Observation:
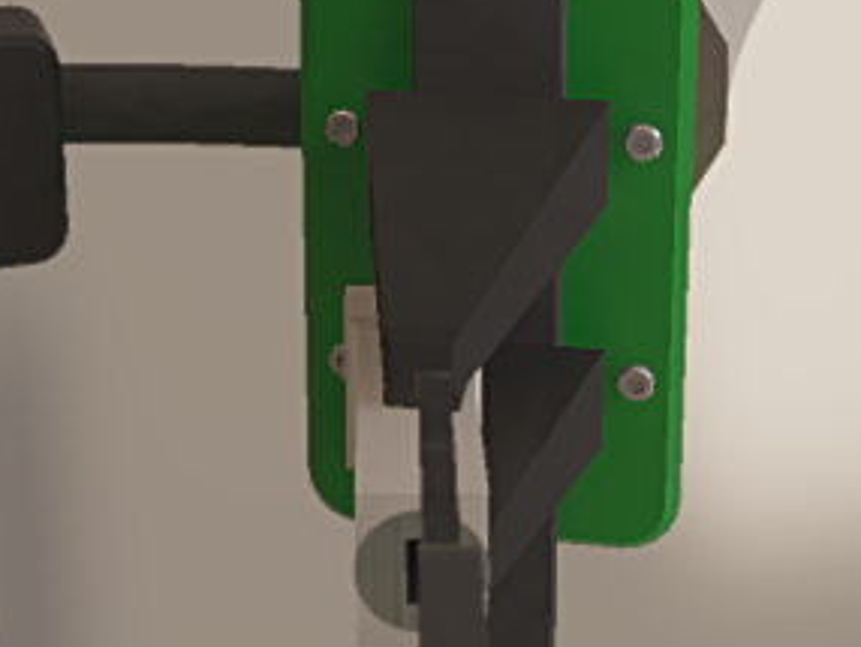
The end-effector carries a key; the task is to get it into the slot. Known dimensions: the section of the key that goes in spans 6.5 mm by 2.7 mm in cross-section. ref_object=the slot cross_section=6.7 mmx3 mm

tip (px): [433, 381]
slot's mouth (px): [421, 571]
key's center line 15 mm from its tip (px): [439, 497]
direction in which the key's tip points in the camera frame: [0.03, -0.35, 0.94]
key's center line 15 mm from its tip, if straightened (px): [441, 474]
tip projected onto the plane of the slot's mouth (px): [430, 338]

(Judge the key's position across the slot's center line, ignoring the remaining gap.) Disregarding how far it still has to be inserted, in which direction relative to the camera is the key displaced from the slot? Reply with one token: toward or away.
toward

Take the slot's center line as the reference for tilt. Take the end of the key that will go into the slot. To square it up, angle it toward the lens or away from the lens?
Away from the lens
